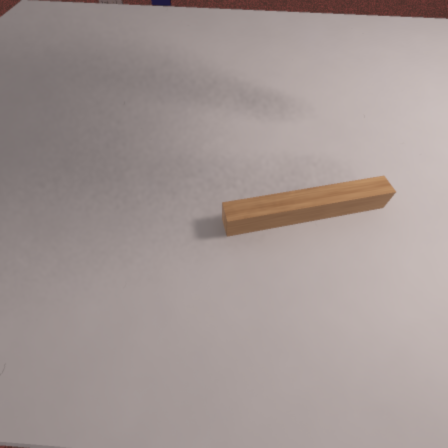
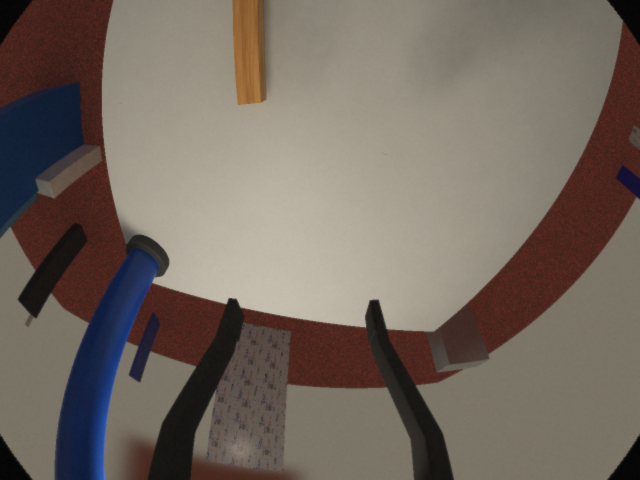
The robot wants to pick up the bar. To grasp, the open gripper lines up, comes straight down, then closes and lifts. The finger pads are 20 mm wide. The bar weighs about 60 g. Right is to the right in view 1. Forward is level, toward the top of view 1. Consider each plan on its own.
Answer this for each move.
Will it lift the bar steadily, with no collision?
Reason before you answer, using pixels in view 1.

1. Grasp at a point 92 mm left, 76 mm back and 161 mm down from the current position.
Open fingertips: (355, 169) and (394, 226)
Their height above the table: 8 mm
Way in: clear.
The fingers overlap it by 18 mm from their tips.
Width at the pads: 22 mm
Once gripped, the pads press on it head-on.
Weight: about 60 g
Center of mass: (307, 205), 78 mm horizontally from the middle of where it's gripped
The pads can hold that.
Answer: Yes

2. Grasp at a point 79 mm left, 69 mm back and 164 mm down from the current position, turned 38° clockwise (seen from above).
Open fingertips: (377, 220) and (386, 168)
Their height above the table: 5 mm
Way in: clear.
The fingers overlap it by 21 mm from their tips.
They only catch its edge, so the first finger pushes it aside.
Answer: No

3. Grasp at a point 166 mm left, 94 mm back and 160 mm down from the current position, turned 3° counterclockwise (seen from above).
Open fingertips: (290, 180) and (325, 241)
Their height above the table: 9 mm
Way in: clear.
The fingers overlap it by 17 mm from their tips.
Width at the pads: 23 mm
Once gripped, the pads press on it head-on.
Weight: about 60 g
Center of mass: (307, 205), 0 mm horizontally from the middle of where it's gripped
The pads can hold that.
Answer: Yes

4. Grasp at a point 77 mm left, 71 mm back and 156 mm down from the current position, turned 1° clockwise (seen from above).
Open fingertips: (368, 163) and (410, 219)
Their height above the table: 13 mm
Way in: clear.
The fingers overlap it by 13 mm from their tips.
Width at the pads: 21 mm
Once gripped, the pads press on it head-on.
Weight: about 60 g
Center of mass: (307, 205), 84 mm horizontally from the middle of where it's gripped
The pads can hold that.
Answer: Yes

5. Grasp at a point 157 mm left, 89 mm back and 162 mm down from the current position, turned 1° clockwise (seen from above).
Open fingertips: (299, 178) and (329, 238)
Their height above the table: 7 mm
Way in: clear.
The fingers overlap it by 19 mm from their tips.
Width at the pads: 21 mm
Once gripped, the pads press on it head-on.
Weight: about 60 g
Center of mass: (307, 205), 9 mm horizontally from the middle of where it's gripped
The pads can hold that.
Answer: Yes
